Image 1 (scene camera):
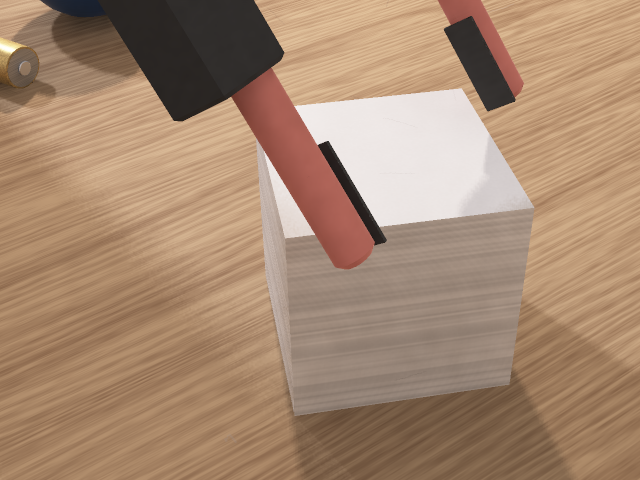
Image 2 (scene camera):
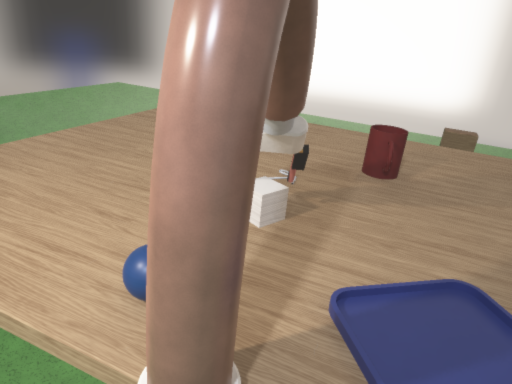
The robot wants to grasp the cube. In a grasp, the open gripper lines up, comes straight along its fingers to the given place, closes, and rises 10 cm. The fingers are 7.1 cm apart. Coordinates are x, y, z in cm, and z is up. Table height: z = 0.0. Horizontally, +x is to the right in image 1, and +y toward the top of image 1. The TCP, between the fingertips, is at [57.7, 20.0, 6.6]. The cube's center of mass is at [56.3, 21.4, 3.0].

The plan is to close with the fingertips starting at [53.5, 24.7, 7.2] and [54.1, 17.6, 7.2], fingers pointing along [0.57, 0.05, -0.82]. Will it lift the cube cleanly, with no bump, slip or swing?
No.
